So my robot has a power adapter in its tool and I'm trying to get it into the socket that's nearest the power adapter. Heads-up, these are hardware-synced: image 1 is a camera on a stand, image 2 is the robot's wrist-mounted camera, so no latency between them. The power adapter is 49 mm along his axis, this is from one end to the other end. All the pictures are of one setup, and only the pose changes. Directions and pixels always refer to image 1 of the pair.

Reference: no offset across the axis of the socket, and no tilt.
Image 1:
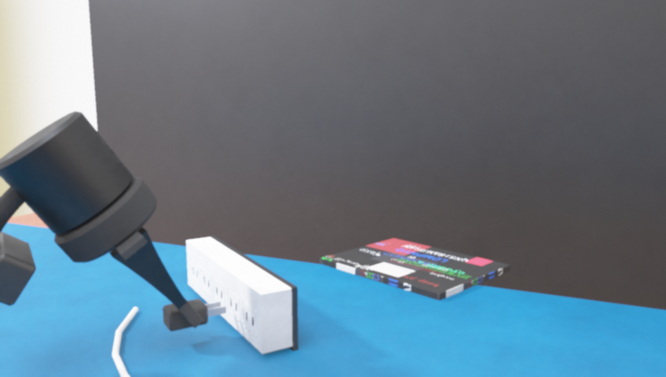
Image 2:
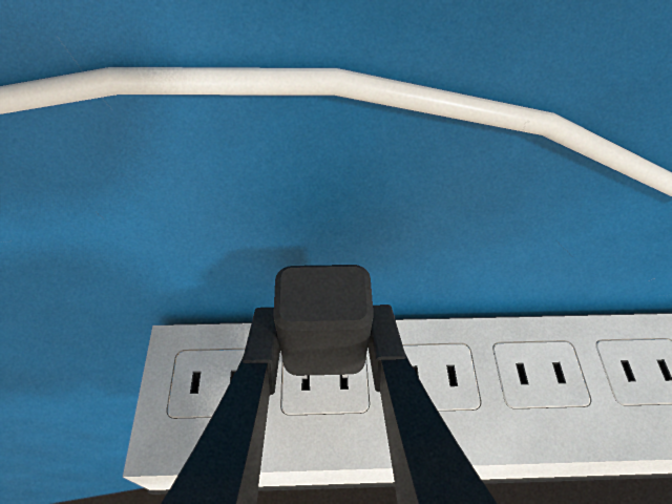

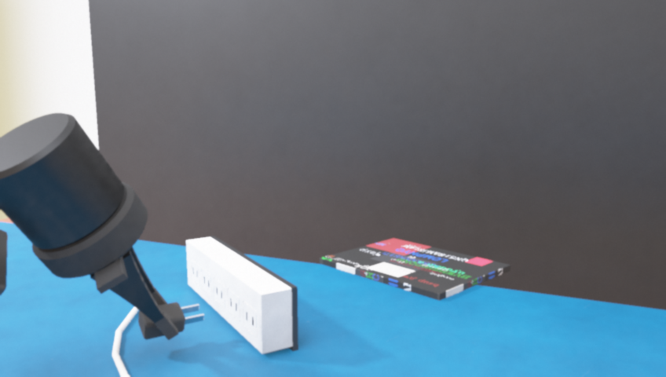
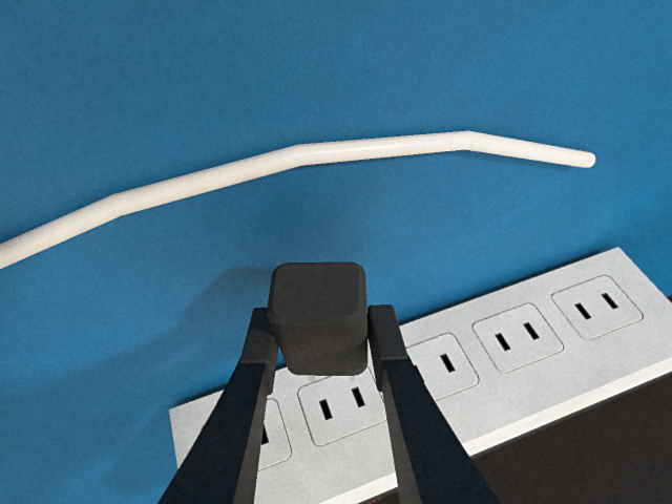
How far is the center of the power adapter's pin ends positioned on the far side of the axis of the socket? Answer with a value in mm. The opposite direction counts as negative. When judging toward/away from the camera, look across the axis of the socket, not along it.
-1.6
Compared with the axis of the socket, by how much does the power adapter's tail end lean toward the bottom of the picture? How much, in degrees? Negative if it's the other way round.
0
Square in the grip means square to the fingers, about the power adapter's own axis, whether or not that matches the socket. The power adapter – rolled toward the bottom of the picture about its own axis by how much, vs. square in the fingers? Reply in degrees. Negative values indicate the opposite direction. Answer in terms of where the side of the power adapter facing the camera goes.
4
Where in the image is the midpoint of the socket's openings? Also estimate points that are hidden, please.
(233, 304)
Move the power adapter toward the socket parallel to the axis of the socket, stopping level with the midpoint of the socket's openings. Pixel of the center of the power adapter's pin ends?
(234, 305)

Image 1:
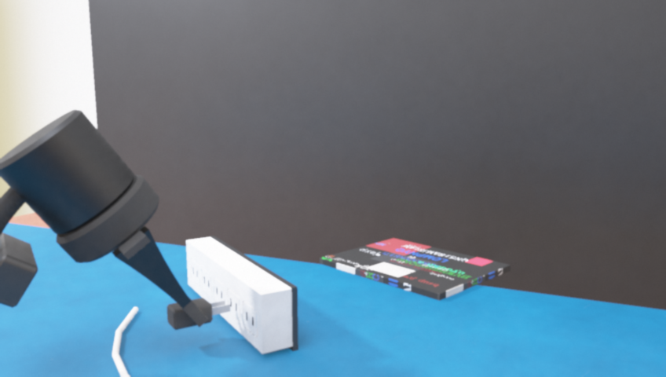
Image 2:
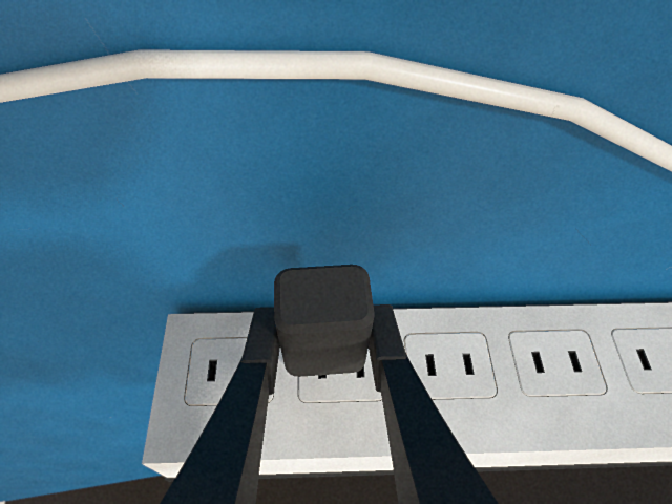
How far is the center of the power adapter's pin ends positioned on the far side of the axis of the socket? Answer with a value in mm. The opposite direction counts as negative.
-6.1
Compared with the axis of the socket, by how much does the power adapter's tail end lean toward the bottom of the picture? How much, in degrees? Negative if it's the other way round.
0
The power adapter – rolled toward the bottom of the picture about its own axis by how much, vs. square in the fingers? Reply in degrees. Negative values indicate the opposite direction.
-3
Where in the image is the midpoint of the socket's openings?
(233, 304)
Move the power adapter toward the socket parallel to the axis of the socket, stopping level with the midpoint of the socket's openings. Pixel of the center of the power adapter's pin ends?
(235, 304)

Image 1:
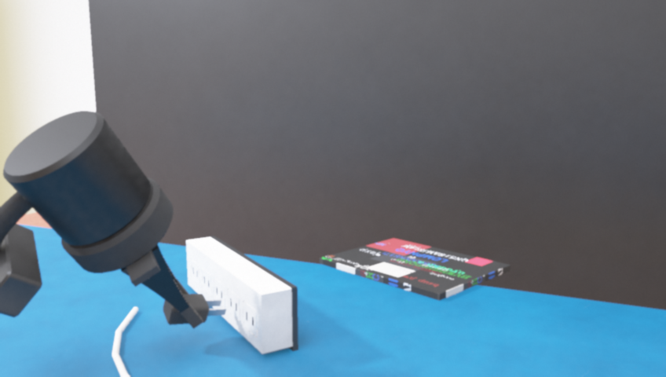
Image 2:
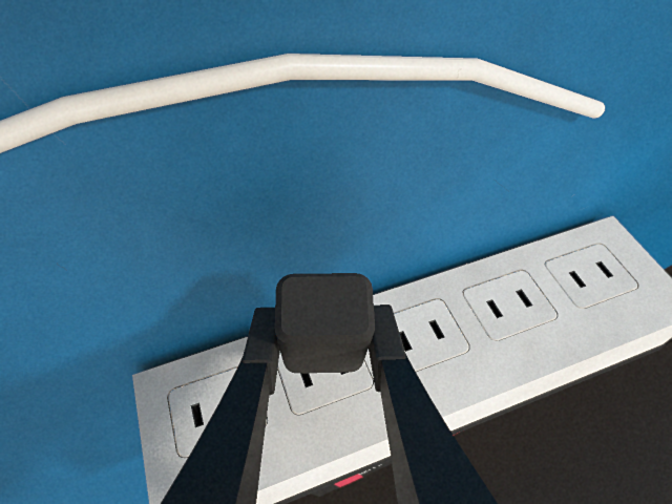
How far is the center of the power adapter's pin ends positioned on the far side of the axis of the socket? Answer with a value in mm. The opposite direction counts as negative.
0.0
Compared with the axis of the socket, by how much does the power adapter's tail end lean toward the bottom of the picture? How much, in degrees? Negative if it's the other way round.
-8
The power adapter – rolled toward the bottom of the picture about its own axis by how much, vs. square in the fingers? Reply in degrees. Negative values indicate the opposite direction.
0
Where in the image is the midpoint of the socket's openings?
(233, 304)
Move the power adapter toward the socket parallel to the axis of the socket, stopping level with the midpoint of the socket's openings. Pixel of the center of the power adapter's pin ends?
(233, 305)
